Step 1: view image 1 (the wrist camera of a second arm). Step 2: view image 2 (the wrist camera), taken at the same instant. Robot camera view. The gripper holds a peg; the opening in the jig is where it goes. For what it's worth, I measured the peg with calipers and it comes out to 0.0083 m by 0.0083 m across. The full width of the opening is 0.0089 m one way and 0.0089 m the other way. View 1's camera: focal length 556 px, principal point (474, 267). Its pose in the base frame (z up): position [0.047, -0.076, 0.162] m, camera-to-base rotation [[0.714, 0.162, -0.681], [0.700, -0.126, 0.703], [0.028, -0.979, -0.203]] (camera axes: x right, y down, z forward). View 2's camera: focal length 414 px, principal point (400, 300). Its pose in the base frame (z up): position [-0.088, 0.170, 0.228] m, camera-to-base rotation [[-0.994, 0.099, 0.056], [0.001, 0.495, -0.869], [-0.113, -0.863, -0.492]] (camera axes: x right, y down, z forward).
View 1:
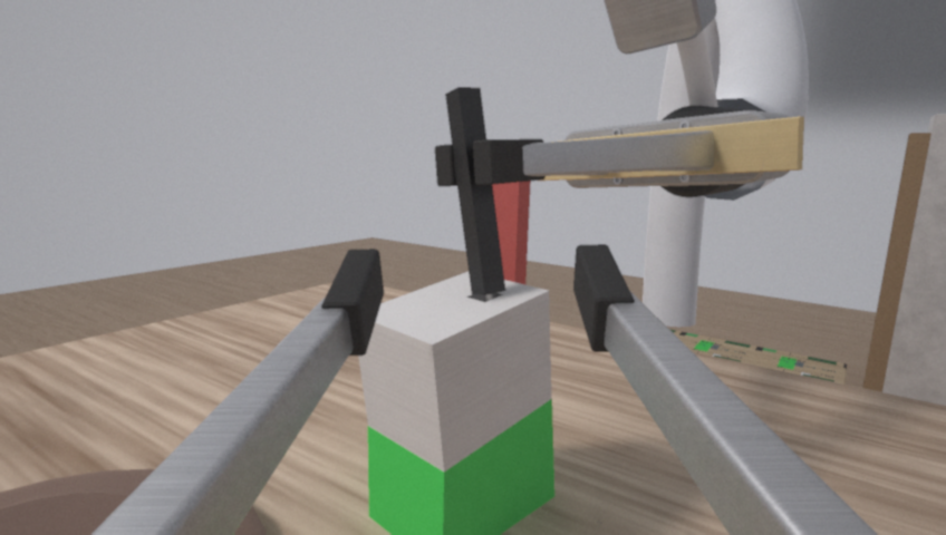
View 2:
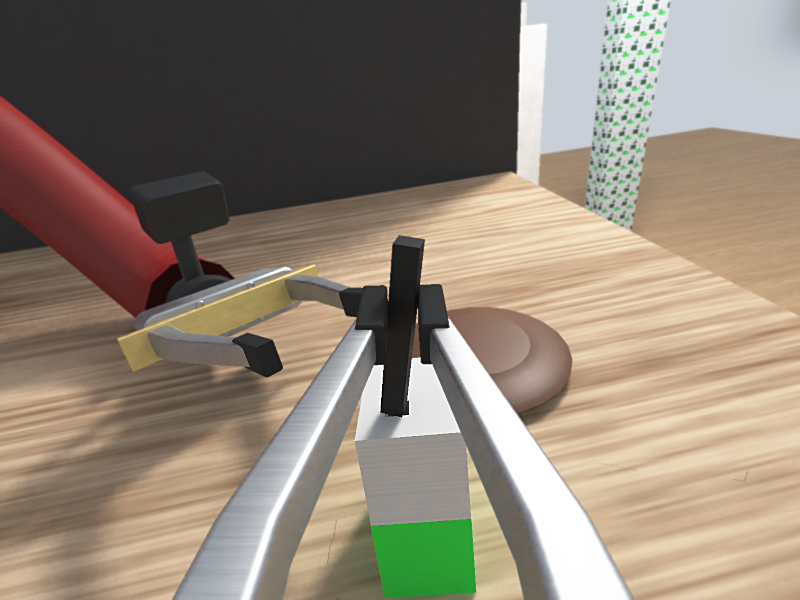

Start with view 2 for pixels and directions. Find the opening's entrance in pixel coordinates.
(397, 408)
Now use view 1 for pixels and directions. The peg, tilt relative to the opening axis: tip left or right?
right
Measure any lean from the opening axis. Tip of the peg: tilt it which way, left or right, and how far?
4° to the left
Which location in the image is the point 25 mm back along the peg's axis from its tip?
(478, 217)
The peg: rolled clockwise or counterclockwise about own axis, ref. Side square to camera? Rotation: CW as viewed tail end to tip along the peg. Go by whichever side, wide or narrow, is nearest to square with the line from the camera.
counterclockwise
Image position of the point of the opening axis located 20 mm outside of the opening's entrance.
(481, 237)
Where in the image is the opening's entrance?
(484, 295)
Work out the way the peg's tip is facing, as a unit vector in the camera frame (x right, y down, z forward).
[0.13, 0.99, 0.09]
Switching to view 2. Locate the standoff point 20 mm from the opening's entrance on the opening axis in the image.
(390, 362)
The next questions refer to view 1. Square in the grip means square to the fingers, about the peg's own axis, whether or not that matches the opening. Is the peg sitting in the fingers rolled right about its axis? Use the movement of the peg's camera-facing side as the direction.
no
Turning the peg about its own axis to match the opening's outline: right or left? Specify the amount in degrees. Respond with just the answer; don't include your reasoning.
13° right
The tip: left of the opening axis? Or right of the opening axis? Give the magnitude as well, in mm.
1.3 mm right
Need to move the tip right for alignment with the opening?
no
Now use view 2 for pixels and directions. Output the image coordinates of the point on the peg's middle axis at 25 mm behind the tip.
(398, 352)
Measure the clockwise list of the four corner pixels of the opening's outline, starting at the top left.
(386, 402), (408, 400), (408, 414), (384, 417)
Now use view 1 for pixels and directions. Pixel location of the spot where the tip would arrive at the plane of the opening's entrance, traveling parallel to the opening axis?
(488, 295)
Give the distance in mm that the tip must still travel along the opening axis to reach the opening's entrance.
1.2 mm
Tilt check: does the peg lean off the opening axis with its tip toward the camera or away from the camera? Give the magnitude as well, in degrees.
12° toward
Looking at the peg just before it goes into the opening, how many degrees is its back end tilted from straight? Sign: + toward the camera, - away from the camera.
-12°
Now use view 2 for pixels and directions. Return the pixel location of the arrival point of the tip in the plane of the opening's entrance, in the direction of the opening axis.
(394, 410)
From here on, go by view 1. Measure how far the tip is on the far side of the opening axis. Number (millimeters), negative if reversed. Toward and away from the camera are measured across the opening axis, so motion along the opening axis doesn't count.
-0.2
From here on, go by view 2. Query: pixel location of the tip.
(393, 407)
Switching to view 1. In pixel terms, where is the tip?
(488, 292)
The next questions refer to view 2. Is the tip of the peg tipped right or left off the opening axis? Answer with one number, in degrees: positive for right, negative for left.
-10
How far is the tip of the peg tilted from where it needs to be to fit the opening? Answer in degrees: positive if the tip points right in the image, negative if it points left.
-10°
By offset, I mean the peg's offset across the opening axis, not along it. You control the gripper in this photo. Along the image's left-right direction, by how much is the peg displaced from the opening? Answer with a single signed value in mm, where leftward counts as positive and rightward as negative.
+1.2 mm
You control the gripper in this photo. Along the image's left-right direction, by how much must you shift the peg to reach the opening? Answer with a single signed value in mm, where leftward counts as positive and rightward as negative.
-1.2 mm
